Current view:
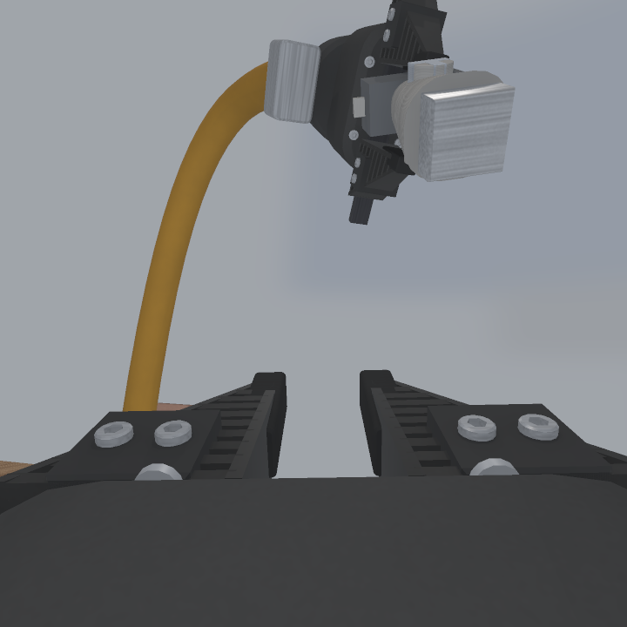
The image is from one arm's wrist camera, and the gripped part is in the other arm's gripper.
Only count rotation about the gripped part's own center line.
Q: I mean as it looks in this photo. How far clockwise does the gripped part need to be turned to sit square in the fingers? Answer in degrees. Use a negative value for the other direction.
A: 17
